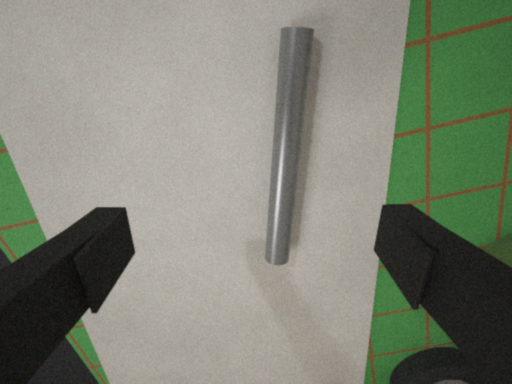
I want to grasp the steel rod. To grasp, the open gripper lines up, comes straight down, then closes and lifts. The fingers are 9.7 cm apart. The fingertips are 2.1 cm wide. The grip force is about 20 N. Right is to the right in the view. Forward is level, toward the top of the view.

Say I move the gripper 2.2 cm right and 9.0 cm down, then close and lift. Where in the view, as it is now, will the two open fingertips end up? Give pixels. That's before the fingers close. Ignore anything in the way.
[214, 161] and [355, 160]

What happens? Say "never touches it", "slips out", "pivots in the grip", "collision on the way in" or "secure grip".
secure grip

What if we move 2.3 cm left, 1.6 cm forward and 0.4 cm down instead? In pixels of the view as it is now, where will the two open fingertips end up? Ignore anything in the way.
[65, 188] and [319, 186]

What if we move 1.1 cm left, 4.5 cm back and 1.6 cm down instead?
[137, 289] and [327, 287]

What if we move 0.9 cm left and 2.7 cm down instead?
[133, 201] and [335, 199]

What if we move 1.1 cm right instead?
[158, 230] and [403, 227]
